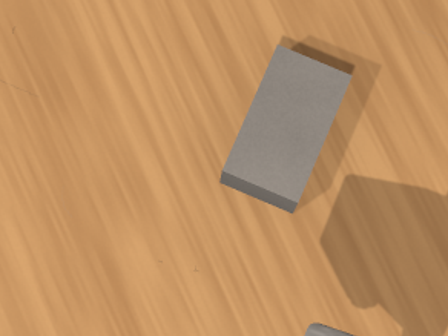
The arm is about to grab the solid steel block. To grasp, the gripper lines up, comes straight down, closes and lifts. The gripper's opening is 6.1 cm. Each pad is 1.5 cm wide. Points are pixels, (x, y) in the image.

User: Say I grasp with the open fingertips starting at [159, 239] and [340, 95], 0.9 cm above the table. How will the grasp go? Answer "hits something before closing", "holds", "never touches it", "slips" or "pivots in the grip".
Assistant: hits something before closing
